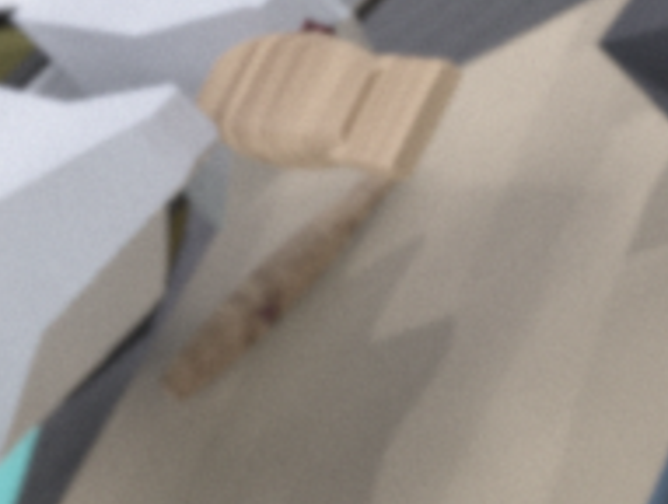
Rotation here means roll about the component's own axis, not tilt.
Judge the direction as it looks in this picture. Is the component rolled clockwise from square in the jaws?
no
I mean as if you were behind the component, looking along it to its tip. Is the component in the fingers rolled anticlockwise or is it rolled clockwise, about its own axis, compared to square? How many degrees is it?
18.8° clockwise
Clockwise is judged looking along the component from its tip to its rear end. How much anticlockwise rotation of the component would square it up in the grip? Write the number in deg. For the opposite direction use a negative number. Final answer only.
-18.8
